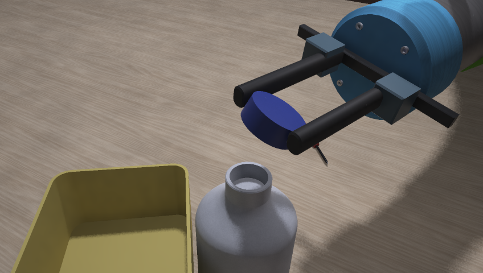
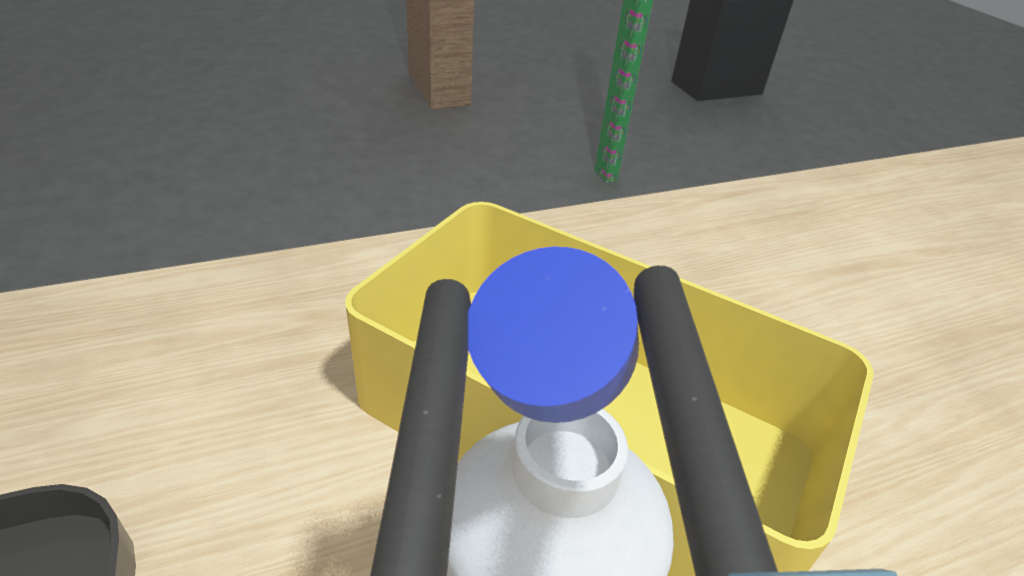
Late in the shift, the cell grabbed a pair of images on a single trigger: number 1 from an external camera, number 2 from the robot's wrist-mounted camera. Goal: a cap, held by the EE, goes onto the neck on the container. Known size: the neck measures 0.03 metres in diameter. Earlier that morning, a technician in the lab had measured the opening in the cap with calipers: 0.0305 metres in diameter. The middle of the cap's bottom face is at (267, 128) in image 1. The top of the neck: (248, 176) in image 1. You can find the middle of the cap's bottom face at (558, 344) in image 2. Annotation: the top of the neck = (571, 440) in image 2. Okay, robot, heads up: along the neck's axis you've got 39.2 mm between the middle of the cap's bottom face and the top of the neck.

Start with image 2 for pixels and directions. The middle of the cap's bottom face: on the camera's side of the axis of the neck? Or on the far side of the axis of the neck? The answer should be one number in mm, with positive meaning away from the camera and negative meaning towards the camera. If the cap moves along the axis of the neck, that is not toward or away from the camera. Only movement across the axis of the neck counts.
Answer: -5.8
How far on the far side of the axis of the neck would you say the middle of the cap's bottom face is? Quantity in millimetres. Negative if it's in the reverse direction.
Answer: -5.8
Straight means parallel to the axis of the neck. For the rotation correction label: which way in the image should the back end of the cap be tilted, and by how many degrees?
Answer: Right, 10°
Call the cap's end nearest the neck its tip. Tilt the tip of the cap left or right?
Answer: Left
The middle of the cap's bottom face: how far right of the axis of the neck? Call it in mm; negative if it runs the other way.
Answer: -7.2
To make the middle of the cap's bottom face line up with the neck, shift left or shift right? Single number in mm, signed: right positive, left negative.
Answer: 7.2
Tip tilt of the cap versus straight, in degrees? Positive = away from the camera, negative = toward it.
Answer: +26°
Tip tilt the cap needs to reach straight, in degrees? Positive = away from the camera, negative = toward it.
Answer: -26°
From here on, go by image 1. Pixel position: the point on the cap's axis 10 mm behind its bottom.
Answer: (277, 114)
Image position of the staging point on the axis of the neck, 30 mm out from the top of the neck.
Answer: (251, 137)
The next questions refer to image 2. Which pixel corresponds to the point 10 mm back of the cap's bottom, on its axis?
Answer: (551, 327)
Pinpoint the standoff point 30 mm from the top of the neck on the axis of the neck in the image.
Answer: (587, 361)
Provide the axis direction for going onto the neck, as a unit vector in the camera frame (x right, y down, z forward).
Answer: [-0.07, 0.77, 0.64]
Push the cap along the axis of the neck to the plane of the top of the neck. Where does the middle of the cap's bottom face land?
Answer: (541, 452)
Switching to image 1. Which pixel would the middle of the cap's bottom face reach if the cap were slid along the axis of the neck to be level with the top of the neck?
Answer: (262, 180)
